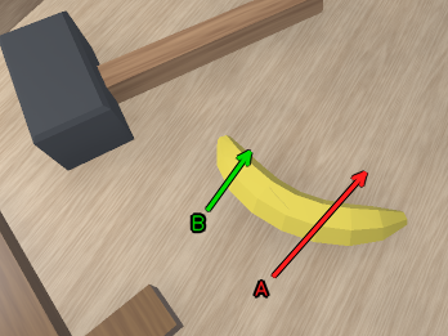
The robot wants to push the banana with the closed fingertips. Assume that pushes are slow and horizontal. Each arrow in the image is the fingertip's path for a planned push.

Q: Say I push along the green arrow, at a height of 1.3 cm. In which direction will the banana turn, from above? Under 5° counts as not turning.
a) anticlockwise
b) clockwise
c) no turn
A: b
